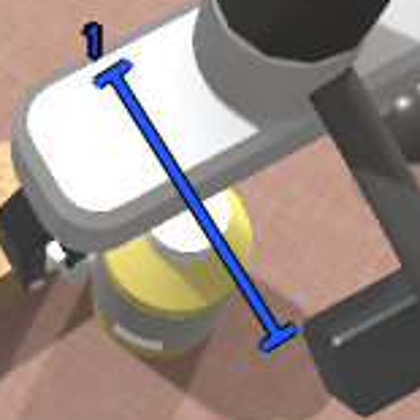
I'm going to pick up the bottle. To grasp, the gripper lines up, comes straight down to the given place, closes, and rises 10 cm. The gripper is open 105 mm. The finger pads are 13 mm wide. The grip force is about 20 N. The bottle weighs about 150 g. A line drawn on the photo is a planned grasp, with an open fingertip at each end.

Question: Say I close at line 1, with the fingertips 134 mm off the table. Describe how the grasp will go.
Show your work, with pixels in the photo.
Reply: Open fingertips: (112, 73) and (278, 337)
Way in: clear.
Between the pads: nothing. They close 10 mm short of it.
Answer: The fingers miss it, and close on air.
